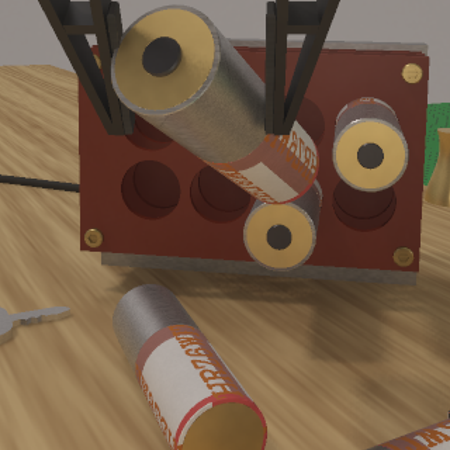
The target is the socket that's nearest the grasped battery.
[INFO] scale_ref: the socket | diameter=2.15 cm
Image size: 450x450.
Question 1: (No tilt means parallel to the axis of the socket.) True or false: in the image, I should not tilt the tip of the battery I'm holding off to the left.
False

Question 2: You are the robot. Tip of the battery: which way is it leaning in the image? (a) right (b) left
a

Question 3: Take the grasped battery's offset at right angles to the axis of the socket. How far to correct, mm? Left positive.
1.3 mm

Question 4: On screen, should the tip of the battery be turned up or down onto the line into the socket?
up
